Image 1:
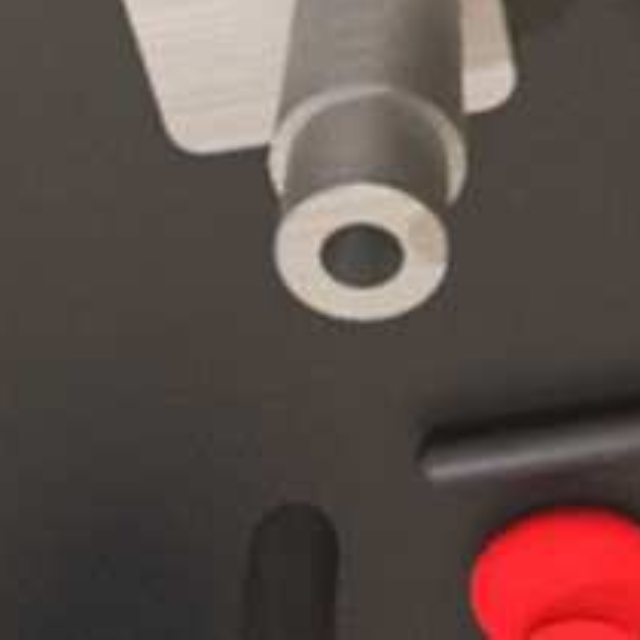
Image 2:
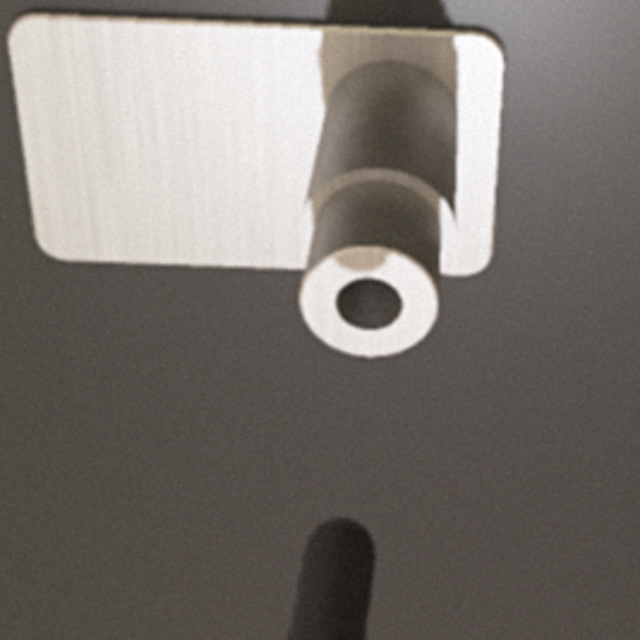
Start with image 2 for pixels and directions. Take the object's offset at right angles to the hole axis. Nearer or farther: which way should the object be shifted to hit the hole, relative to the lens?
Nearer
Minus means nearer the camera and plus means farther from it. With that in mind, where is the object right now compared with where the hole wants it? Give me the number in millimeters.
+5 mm
